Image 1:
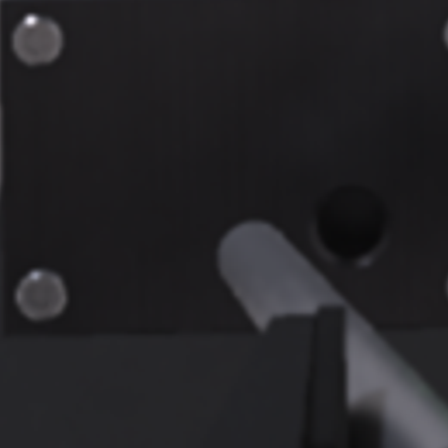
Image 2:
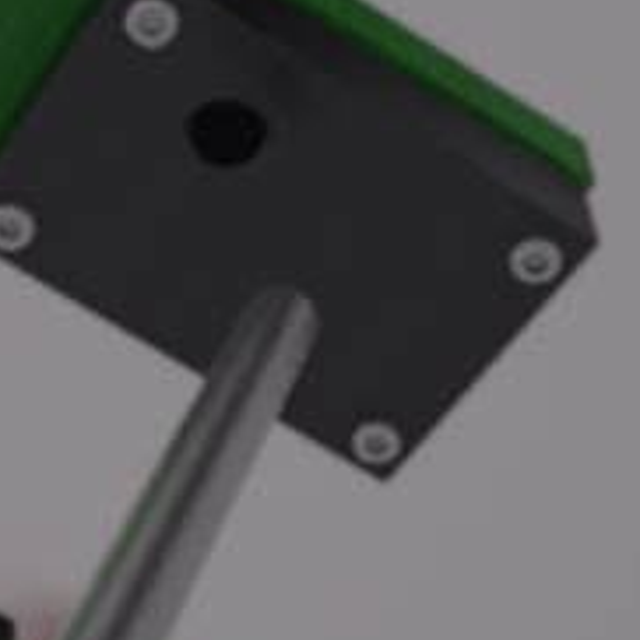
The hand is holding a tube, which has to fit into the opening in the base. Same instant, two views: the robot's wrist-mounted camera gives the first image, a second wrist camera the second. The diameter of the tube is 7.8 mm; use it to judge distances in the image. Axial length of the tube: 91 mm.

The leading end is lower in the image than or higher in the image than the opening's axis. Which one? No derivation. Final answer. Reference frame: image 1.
higher
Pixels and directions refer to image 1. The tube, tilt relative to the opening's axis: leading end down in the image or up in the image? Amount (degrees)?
down, 1°
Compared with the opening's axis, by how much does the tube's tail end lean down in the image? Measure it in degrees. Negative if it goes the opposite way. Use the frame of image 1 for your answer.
-1
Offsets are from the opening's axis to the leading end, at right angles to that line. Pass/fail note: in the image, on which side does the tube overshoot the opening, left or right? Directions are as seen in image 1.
Left
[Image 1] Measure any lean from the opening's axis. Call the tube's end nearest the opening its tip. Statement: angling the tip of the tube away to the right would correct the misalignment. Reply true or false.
true
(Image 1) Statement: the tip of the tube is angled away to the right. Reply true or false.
false
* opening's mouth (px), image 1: (350, 226)
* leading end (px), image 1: (253, 256)
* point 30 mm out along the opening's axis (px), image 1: (341, 276)
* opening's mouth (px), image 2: (226, 138)
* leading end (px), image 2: (281, 320)
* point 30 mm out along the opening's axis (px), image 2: (215, 262)
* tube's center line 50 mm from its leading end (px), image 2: (154, 561)
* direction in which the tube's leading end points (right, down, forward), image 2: [0.30, -0.36, 0.88]
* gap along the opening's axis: 29.2 mm
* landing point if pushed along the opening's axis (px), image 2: (285, 194)
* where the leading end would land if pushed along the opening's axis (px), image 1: (272, 210)
